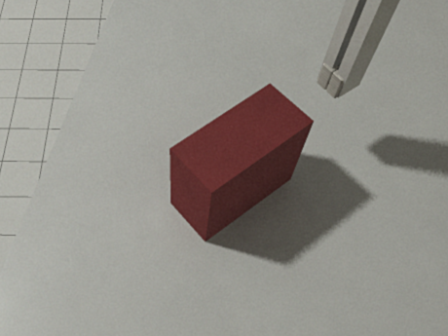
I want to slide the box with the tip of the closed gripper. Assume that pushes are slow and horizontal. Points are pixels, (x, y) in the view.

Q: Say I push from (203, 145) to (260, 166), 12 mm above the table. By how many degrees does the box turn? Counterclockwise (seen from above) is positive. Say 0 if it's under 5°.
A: -35
